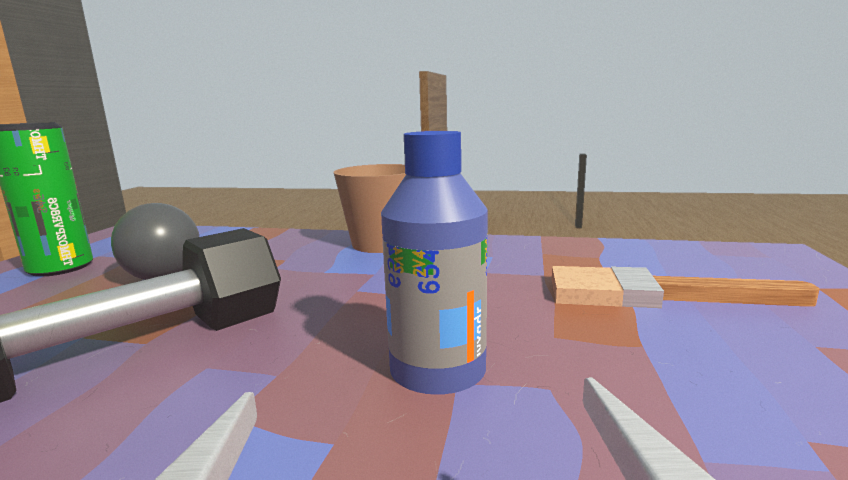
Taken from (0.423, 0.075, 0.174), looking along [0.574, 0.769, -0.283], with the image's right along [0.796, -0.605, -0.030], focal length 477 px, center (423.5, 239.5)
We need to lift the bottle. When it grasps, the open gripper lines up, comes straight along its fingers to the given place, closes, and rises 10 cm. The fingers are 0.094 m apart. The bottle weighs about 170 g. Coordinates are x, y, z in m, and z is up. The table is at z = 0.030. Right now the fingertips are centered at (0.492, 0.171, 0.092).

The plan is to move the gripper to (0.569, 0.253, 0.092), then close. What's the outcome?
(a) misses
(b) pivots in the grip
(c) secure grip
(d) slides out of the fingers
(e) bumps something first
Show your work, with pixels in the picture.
Open fingertips: (353, 268) and (537, 261)
Their height above the table: 0.062 m
Way in: clear.
The fingers overlap it by 0.020 m from their tips.
Width at the pads: 0.050 m
Once gripped, the pads press on it about 20° from head-on.
Weight: about 170 g
Center of mass: (435, 276)
The pads can hold that.
Answer: c
